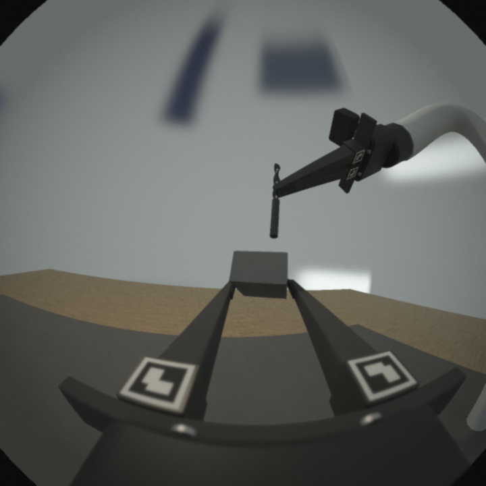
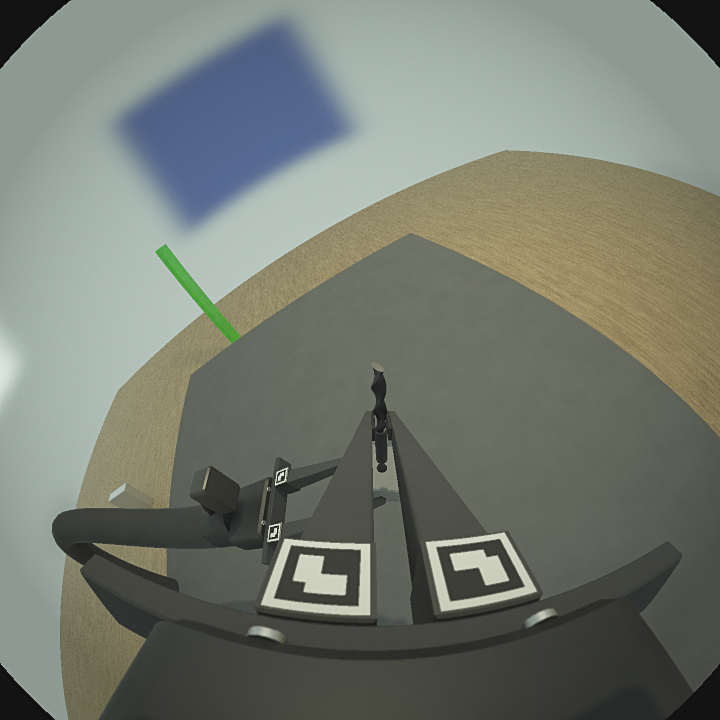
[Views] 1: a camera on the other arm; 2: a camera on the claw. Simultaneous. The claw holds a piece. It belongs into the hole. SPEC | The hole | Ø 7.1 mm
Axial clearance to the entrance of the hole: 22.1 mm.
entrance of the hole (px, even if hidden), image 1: (265, 264)
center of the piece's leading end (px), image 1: (273, 237)
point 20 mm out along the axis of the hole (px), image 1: (267, 239)
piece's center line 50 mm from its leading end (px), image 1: (276, 186)
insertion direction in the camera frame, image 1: [-0.13, 0.90, -0.42]
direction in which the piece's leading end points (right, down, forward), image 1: [-0.13, 0.92, -0.37]
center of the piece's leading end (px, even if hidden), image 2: (381, 459)
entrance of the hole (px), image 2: (381, 467)
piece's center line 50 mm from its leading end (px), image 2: (379, 411)
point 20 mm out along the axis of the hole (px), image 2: (383, 454)
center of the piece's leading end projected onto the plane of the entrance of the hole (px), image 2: (380, 474)
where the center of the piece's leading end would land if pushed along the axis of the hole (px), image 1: (271, 264)
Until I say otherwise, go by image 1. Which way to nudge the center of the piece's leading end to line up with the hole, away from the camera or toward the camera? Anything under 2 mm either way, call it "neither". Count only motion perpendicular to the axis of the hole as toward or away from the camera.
neither
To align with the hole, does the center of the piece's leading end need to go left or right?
left
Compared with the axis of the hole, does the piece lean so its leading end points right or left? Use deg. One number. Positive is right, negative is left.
0.0
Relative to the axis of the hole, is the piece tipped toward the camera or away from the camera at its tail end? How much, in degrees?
toward, 3.3°
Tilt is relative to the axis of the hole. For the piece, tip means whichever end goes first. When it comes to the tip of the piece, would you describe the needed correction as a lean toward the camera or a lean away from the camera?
Toward
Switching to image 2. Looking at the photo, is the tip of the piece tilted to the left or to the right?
To the right.
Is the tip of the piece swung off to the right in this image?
Yes.
